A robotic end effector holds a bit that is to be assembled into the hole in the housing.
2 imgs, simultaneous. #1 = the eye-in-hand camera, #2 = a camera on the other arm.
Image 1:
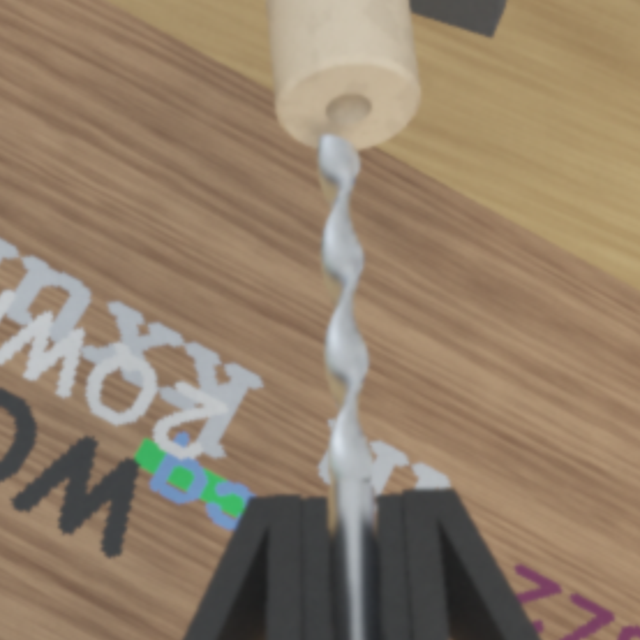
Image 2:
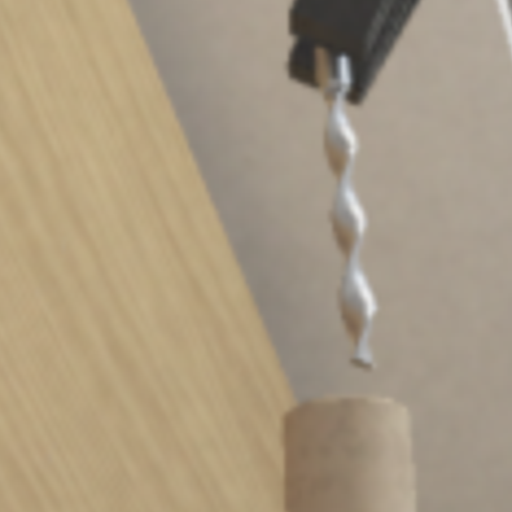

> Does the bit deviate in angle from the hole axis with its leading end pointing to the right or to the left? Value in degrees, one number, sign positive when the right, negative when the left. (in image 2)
2
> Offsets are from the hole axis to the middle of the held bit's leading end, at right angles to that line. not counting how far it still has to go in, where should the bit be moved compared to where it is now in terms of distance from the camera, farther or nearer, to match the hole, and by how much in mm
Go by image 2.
nearer, 1.3 mm
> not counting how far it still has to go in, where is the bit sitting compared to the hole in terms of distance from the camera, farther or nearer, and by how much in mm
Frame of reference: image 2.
farther, 1.3 mm
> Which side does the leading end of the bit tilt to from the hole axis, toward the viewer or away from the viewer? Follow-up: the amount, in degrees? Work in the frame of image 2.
3° toward
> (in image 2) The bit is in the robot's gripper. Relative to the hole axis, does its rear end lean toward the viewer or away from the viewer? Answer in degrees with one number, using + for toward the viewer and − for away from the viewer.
-3
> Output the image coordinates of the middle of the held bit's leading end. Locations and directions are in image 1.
(337, 143)
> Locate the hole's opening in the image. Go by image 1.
(348, 109)
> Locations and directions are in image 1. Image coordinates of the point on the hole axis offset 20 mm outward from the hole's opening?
(375, 348)
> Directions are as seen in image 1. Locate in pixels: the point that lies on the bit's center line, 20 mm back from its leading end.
(348, 397)
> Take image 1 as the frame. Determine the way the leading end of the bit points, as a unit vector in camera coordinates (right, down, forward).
[-0.03, -0.95, 0.30]
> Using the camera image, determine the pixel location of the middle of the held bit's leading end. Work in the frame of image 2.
(362, 364)
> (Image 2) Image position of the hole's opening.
(344, 412)
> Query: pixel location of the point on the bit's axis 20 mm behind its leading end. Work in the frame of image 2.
(340, 152)
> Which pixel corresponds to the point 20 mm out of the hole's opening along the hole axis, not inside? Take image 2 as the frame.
(331, 185)
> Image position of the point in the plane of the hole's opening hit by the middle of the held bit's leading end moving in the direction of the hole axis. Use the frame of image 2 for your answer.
(365, 416)
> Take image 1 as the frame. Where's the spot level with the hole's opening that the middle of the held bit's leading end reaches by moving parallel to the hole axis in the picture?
(332, 94)
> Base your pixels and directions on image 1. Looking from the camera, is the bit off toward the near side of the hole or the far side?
Near side
